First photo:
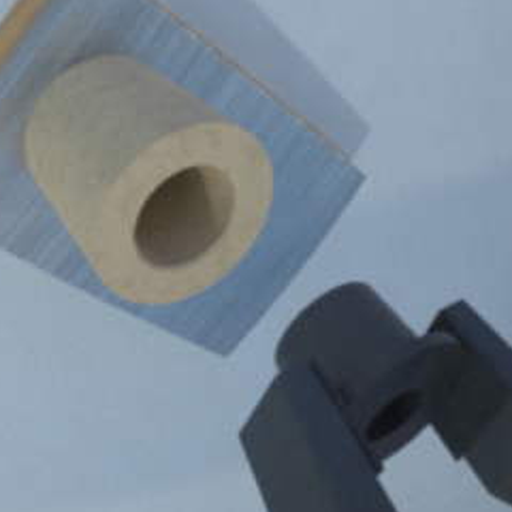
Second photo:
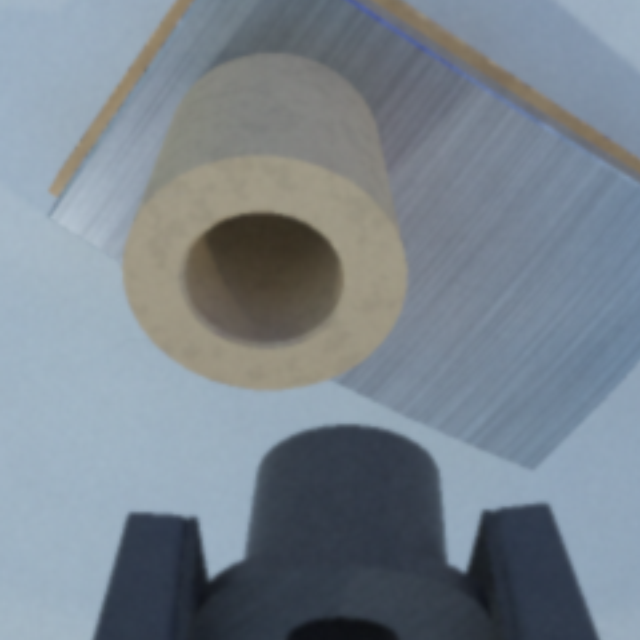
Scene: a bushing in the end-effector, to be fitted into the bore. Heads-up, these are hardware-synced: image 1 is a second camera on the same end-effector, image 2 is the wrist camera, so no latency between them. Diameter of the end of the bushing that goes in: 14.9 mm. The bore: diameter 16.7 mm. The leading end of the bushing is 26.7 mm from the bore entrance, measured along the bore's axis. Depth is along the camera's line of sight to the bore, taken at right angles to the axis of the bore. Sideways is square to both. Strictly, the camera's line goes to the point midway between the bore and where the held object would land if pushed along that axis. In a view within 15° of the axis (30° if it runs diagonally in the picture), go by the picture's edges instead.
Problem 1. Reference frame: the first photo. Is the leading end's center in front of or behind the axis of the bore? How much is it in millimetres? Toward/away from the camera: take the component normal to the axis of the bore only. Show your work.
The first photo: leading end at (326, 331), bore at (188, 219)
The second photo: leading end at (348, 484), bore at (263, 282)
Let g be the gap along the axis, d the offset away from the first photo's camera, and s the offset downward in the first photo
s ≈ -2.2 mm
In the first photo it looks 24.0 mm out along the axis: 0.67 g + 0.74 d + 0.01 s = 24.0
In the second photo it looks 7.8 mm across the axis (right is positive): 0.78 d - 0.63 s = 7.8
Solving: g = 26.8 mm, d = 8.2 mm
=> behind, 8.2 mm
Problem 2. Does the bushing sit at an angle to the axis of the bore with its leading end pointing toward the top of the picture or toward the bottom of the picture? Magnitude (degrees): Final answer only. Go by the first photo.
up, 5°
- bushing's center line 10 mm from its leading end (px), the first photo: (366, 381)
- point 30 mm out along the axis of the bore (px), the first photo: (302, 334)
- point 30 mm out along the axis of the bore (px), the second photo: (250, 477)
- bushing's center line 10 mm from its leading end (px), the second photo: (345, 577)
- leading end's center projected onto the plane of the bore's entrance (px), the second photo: (336, 314)
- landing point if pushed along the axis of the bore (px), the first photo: (226, 234)
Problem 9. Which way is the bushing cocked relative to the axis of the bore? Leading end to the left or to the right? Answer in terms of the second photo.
right
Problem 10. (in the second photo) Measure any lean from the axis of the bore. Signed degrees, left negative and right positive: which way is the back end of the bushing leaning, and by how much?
-4°
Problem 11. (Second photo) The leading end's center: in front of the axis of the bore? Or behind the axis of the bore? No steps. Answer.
behind
